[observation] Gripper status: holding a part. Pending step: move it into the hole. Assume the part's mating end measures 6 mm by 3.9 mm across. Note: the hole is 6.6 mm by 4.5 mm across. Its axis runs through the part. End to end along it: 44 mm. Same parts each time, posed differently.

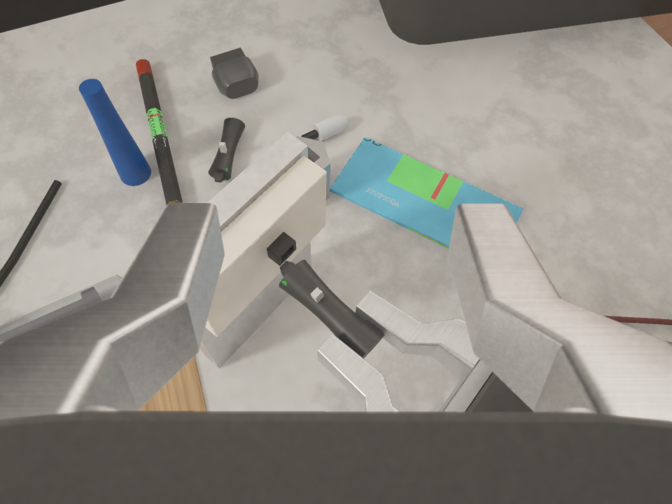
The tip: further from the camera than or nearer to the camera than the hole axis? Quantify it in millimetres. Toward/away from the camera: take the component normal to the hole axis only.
nearer, 1.3 mm
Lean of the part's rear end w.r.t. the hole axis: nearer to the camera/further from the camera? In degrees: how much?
further, 2.2°
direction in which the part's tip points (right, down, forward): [-0.72, -0.66, 0.24]

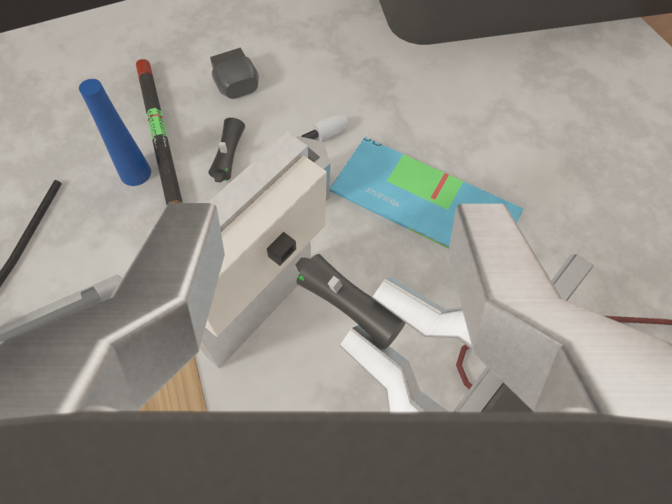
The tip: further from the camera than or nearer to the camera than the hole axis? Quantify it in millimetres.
0.0 mm
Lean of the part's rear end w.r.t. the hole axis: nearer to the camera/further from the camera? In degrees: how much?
nearer, 3.4°
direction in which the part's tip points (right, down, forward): [-0.77, -0.54, 0.33]

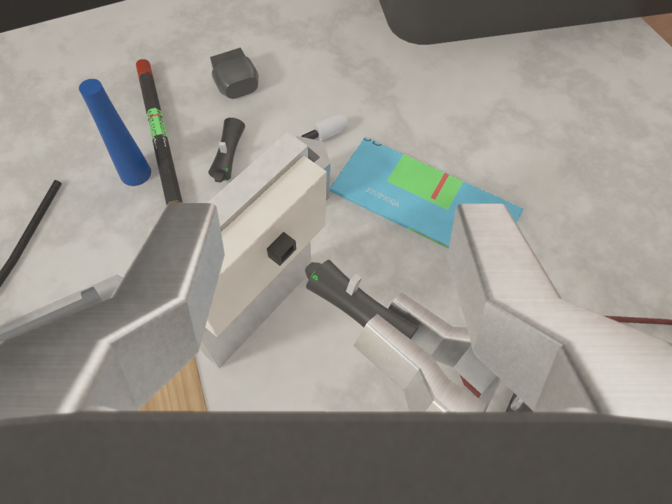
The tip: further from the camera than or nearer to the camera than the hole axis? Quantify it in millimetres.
nearer, 2.3 mm
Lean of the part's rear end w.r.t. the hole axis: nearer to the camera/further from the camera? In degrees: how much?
0.0°
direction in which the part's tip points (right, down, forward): [-0.77, -0.58, 0.27]

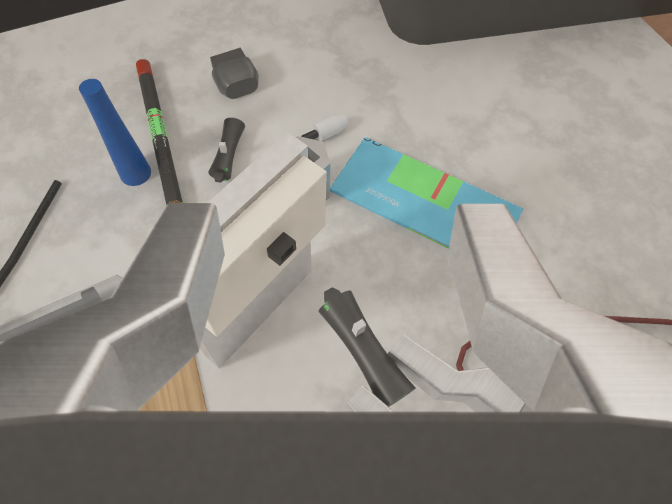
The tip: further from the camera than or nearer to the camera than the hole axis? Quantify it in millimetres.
nearer, 2.9 mm
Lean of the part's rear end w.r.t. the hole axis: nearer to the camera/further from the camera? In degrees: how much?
nearer, 3.9°
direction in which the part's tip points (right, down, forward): [-0.53, -0.78, 0.34]

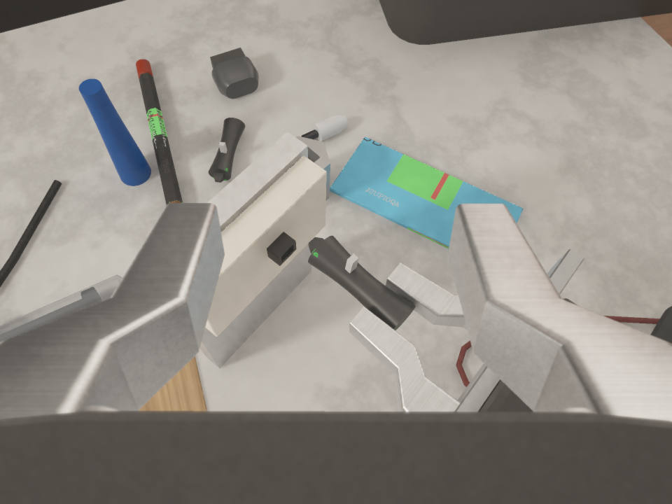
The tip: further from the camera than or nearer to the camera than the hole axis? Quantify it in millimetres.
0.0 mm
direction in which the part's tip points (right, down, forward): [-0.73, -0.63, 0.27]

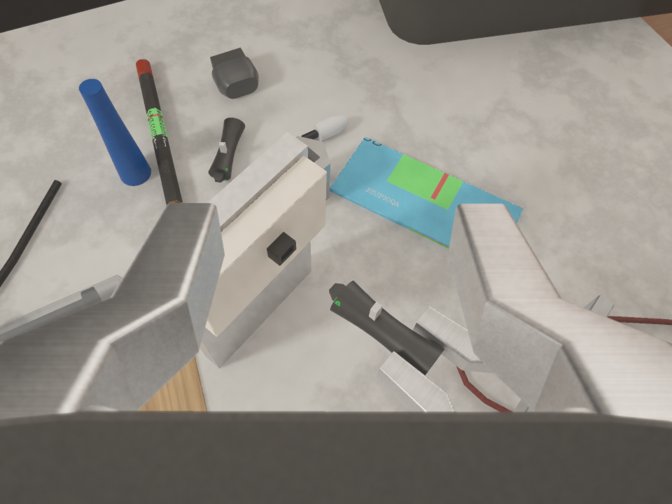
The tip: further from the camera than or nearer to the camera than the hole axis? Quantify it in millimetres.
0.0 mm
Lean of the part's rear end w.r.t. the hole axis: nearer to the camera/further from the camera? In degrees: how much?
0.0°
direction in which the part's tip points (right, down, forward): [-0.77, -0.58, 0.27]

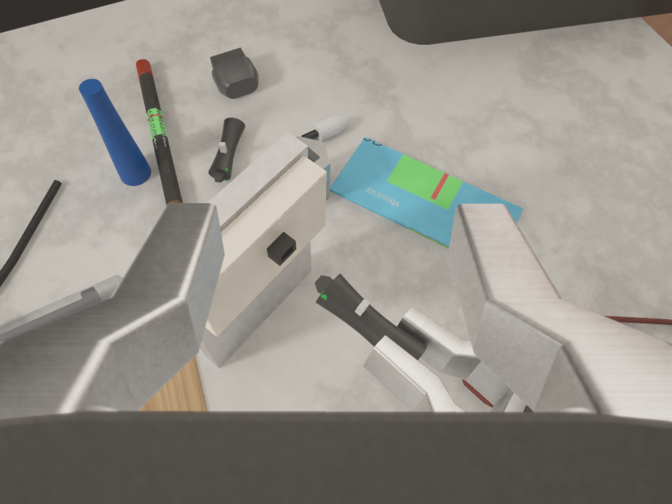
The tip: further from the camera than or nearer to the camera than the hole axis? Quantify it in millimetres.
nearer, 3.1 mm
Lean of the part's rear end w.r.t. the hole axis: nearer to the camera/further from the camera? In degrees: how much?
further, 7.2°
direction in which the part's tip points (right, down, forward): [-0.76, -0.63, 0.15]

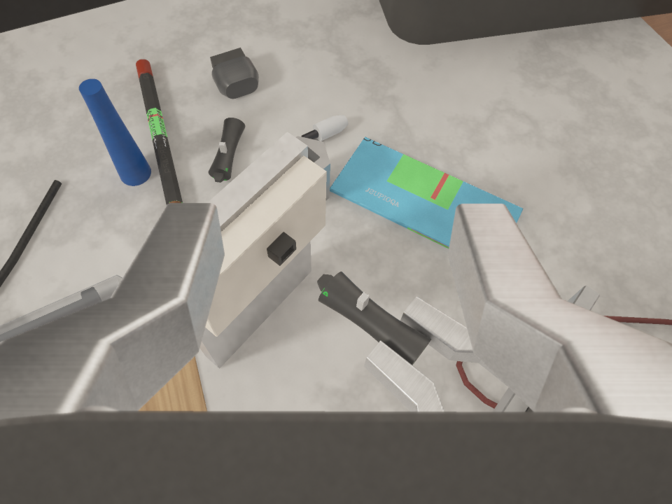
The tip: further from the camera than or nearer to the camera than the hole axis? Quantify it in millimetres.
nearer, 0.2 mm
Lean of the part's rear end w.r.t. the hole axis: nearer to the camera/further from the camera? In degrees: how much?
further, 0.2°
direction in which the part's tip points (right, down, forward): [-0.77, -0.57, 0.27]
